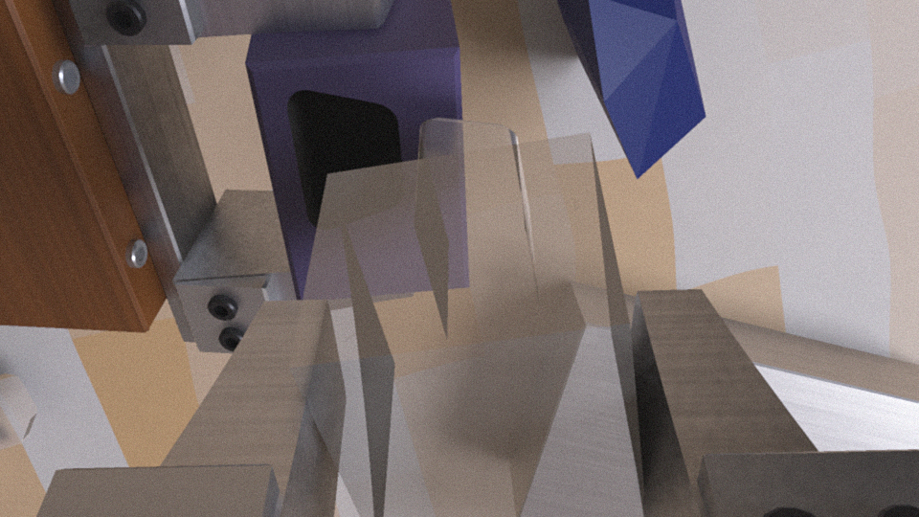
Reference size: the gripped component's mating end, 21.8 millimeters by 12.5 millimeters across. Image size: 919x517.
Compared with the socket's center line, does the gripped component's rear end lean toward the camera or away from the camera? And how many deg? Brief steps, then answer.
If it were straight, the gripped component would be seen about 34° from end-on
It's seen about 35° from end-on
Its rear end leans 35 - 34 = 1° away from the camera, so its tip points toward the camera
So: Away, 1°

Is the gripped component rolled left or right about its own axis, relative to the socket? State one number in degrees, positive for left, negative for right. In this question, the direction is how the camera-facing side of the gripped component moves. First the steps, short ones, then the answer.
Across its tip, its midline runs from (441, 173) to (515, 162)
Matched to the socket, that would run from (441, 169) to (515, 166)
So it's rolled about 9° left
So: +9

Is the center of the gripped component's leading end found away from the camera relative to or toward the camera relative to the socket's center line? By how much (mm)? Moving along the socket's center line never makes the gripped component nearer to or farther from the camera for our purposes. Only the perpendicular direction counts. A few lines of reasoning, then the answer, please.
Tip at (478, 167), socket at (349, 161)
Gap along the axis ≈ 5.7 mm
Pushed straight in, it lands at (474, 146)
Its miss has a component of 5.8 px toward the camera
Scale that way ≈ 5.78 px/mm
Offset = 5.8 / 5.78 = 1.0 mm
So: Toward, 1.0 mm

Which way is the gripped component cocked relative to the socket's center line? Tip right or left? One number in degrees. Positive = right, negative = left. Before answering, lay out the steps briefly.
Tip at (478, 167)
30 mm back along its center line: (482, 318)
If it were straight, that would be at (505, 313)
The difference has a component of 22.9 px left
At about 8.67 px/mm, that's 22.9 / 8.67 = 2.6 mm
Its rear end leans asin(2.6 / 30) = 5° that way, so its tip points right
So: +5

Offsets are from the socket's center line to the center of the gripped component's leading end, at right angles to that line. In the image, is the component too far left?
No

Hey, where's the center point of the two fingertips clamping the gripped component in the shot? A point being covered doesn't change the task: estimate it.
(482, 345)

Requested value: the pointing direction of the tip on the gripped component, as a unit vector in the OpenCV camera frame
[0.00, -0.66, 0.75]

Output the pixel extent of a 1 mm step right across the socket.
6.9

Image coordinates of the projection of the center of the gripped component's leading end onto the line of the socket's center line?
(349, 183)
